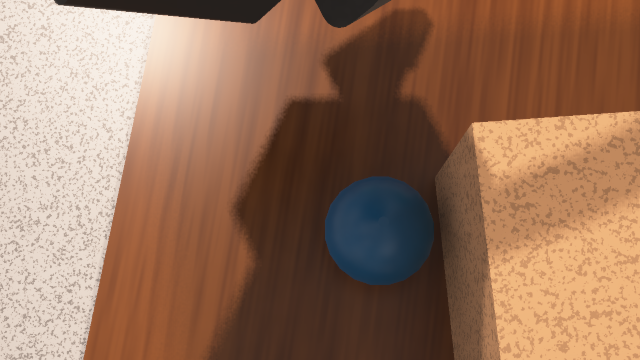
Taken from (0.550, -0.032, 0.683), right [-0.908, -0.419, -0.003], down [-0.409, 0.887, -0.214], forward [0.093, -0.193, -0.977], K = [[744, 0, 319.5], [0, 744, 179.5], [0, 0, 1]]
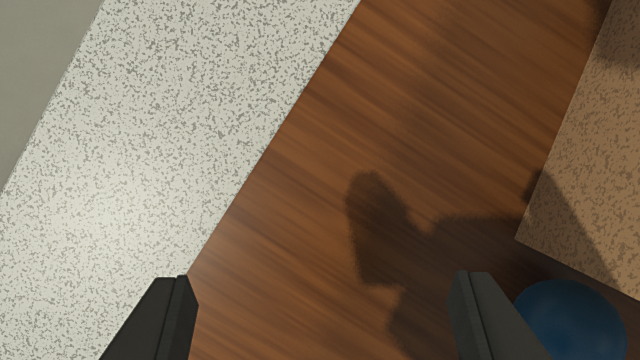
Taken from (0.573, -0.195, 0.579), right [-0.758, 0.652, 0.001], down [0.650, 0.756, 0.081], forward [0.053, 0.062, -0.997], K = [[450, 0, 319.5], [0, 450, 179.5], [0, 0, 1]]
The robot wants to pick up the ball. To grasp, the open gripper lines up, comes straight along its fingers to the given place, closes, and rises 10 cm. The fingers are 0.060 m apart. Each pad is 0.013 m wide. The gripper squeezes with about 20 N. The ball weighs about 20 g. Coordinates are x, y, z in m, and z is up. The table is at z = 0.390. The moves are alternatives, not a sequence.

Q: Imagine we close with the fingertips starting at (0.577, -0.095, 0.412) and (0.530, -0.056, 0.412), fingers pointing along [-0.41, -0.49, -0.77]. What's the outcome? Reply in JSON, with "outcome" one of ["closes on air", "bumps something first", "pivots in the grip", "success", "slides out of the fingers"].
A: {"outcome": "success"}

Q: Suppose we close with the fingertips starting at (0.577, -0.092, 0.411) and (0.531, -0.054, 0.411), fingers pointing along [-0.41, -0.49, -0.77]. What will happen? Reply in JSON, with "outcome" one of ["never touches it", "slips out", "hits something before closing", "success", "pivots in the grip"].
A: {"outcome": "success"}
